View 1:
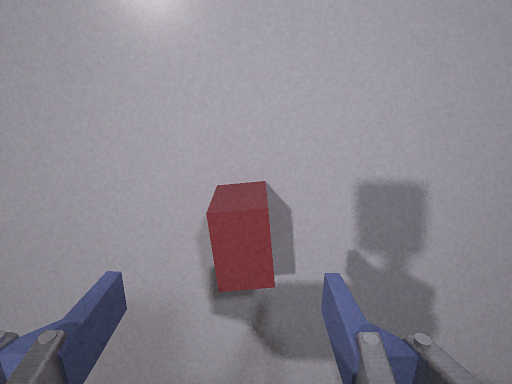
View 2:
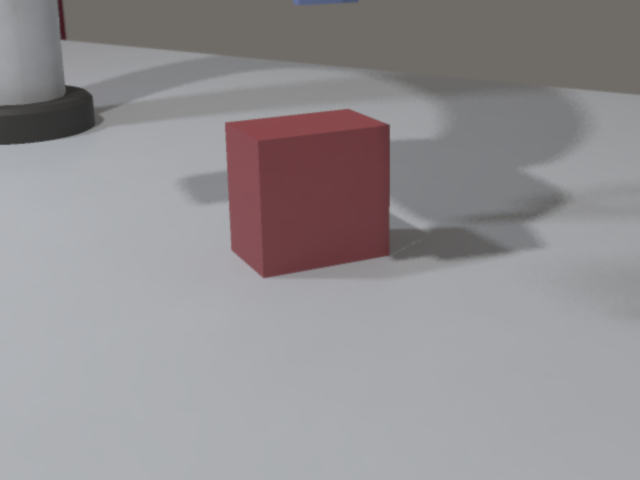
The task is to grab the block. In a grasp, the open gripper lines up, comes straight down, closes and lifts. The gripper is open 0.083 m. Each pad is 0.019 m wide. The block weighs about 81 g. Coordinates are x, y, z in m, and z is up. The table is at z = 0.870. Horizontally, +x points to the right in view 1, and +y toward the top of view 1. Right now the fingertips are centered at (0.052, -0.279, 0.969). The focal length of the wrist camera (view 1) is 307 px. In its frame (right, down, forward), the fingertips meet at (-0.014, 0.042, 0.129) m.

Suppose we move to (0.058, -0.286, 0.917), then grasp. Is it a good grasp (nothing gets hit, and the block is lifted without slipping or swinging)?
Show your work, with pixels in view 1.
Open fingertips: (171, 245) and (313, 246)
Their height above the table: 0.047 m
Way in: clear.
The fingers overlap it by 0.004 m from their tips.
Width at the pads: 0.035 m
Once gripped, the pads press on it about 5° from head-on.
Weight: about 81 g
Center of mass: (243, 232), 0.003 m horizontally from the middle of where it's gripped
The pads can hold that.
Answer: Yes.
